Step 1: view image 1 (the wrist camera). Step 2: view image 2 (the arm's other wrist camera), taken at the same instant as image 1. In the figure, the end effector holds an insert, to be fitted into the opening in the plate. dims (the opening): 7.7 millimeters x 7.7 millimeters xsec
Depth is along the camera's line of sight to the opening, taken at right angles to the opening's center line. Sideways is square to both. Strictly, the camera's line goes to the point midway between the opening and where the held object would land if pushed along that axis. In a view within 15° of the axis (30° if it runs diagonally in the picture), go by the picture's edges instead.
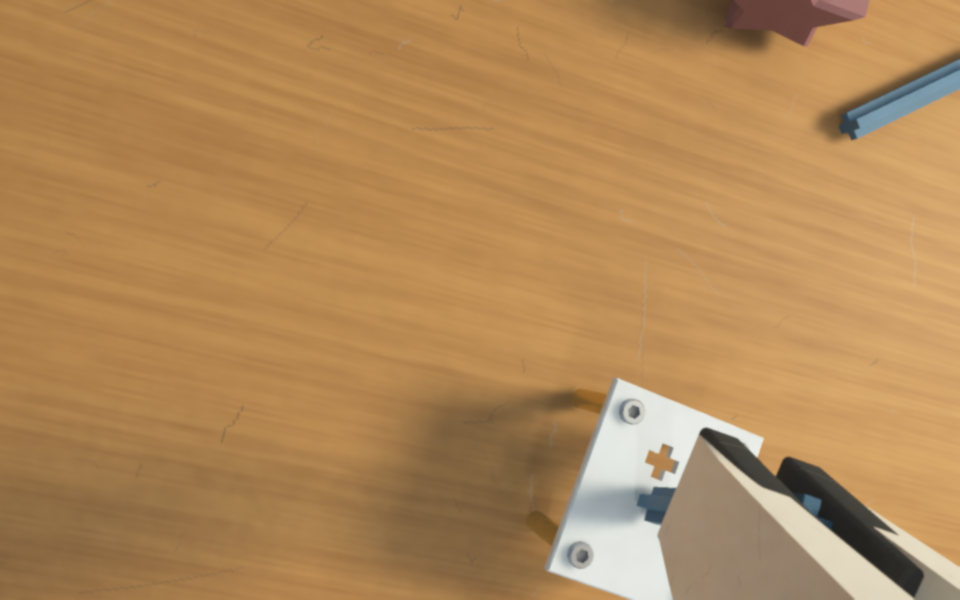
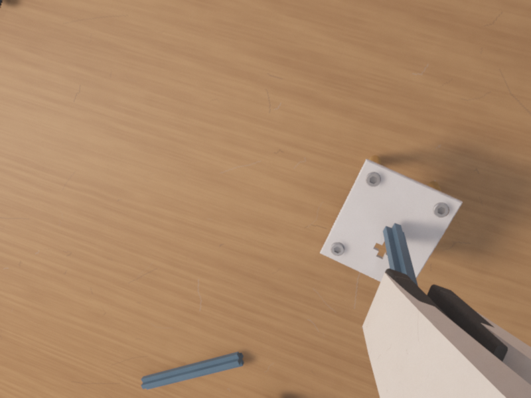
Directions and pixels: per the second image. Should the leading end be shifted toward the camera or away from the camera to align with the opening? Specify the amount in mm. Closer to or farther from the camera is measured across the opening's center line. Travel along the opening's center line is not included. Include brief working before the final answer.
The second image: leading end at (393, 231), opening at (383, 249)
The first image: leading end at (654, 505), opening at (662, 462)
Let g be the gap along the axis, d the offset away from the second image's camera, and s the offset to the right in the second image
s ≈ 3.7 mm
In the second image it looks -7.1 mm out along the axis: 0.4 g + 0.91 d - 0.02 s = -7.1
In the first image it looks 1.2 mm out along the axis: 0.46 g - 0.39 d - 0.79 s = 1.2
Solving: g = 1.8 mm, d = -8.5 mm
=> Away, 8.5 mm
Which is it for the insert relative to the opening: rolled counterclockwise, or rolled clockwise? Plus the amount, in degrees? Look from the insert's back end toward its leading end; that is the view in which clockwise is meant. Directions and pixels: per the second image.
Counterclockwise, 1°
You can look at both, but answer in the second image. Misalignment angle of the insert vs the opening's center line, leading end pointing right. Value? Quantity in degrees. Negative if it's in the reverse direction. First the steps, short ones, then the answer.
Leading end at (393, 231)
20 mm back along its center line: (400, 262)
If it were straight, that would be at (394, 253)
The difference has a component of 5.9 px right
At about 3.06 px/mm, that's 5.9 / 3.06 = 1.9 mm
Its back end leans asin(1.9 / 20) = 5° that way, so its leading end points left
=> -5
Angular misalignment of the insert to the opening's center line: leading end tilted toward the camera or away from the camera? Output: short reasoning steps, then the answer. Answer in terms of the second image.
If it were straight, the insert would be seen about 22° from end-on
It's seen about 33° from end-on
Its back end leans 33 - 22 = 11° away from the camera, so its leading end points toward the camera
=> Toward
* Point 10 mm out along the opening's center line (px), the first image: (684, 470)
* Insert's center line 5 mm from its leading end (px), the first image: (661, 506)
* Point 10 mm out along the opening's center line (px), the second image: (383, 260)
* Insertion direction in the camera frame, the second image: [0.24, -0.30, 0.92]
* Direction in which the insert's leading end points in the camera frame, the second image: [0.12, -0.47, 0.87]
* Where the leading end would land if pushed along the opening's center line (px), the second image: (393, 229)
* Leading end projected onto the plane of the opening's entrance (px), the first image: (650, 503)
